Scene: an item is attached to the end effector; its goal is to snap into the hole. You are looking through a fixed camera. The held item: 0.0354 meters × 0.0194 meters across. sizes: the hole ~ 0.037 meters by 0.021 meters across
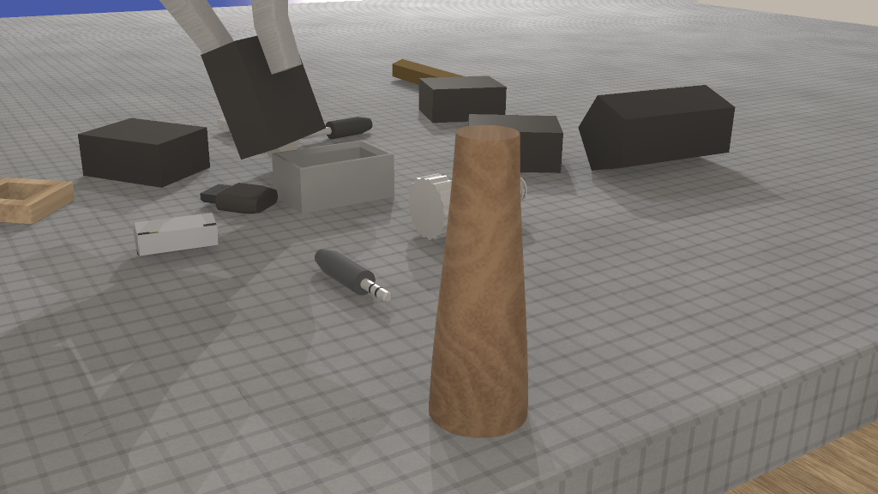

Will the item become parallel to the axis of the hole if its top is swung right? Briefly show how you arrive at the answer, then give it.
Lower end at (284, 143)
30 mm back along its center line: (258, 74)
If it were straight, that would be at (281, 71)
The difference has a component of 23.1 px left
At about 2.49 px/mm, that's 23.1 / 2.49 = 9.3 mm
Its top leans asin(9.3 / 30) = 18° that way, so its lower end points right
Answer: yes
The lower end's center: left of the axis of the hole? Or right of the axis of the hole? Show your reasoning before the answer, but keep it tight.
Lower end at (284, 143), hole at (333, 153)
Gap along the axis ≈ 5.0 mm
Pushed straight in, it lands at (285, 155)
Its miss has a component of 47.8 px left
Scale that way ≈ 2.4 px/mm
Offset = 47.8 / 2.4 = 19.9 mm
Answer: left
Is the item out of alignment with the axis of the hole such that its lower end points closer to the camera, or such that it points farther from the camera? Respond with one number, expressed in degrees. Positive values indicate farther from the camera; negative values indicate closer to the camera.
-11
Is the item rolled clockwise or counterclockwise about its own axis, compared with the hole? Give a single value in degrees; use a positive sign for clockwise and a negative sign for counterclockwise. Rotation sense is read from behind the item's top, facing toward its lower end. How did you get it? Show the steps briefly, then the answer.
Across its lower end, its midline runs from (267, 148) to (302, 138)
Matched to the hole, that would run from (276, 145) to (293, 141)
So it's rolled about 29° counterclockwise
Answer: -29
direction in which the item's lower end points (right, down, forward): [0.32, 0.92, 0.21]
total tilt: 21°
